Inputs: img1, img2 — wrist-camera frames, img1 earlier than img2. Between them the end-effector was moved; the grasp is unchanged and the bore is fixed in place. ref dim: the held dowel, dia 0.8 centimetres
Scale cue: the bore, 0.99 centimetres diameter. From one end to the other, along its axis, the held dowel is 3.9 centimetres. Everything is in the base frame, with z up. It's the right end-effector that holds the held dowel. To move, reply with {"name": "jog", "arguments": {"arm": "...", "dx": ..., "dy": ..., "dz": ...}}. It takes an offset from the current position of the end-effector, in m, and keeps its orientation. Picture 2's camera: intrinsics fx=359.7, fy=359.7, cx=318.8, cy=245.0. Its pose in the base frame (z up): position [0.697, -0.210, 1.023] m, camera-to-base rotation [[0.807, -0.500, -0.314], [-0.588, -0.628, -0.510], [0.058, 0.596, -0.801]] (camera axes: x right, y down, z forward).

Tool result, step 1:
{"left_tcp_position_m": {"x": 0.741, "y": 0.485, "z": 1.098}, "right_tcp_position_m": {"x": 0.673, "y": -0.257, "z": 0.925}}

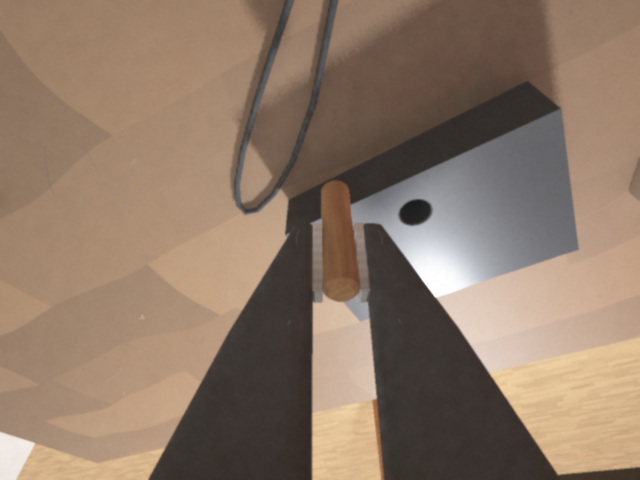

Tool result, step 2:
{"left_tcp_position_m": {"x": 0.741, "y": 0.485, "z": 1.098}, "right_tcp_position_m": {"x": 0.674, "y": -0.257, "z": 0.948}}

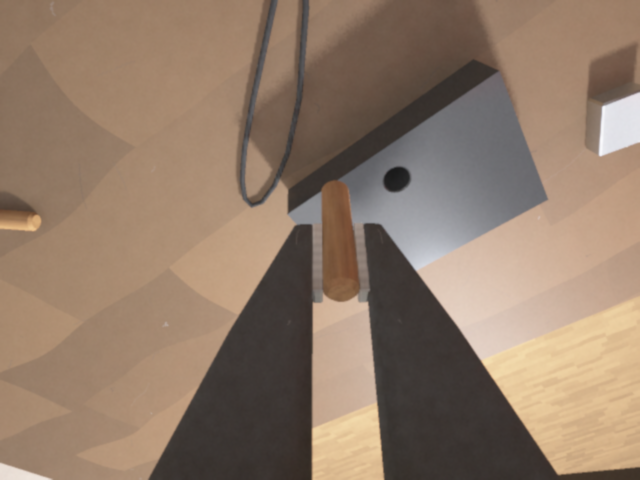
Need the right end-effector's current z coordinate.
0.948 m

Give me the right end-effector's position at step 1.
{"x": 0.673, "y": -0.257, "z": 0.925}
